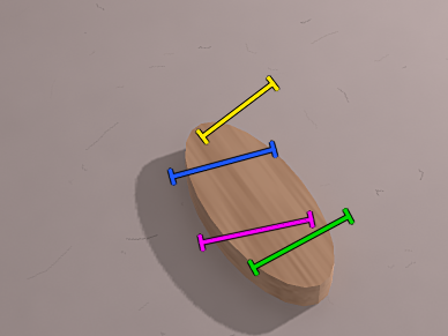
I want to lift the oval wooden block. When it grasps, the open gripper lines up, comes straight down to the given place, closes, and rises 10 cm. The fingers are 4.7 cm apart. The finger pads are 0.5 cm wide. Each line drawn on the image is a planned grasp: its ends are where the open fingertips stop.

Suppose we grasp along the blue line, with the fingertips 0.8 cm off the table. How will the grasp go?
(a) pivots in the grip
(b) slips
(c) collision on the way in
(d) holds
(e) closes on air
d
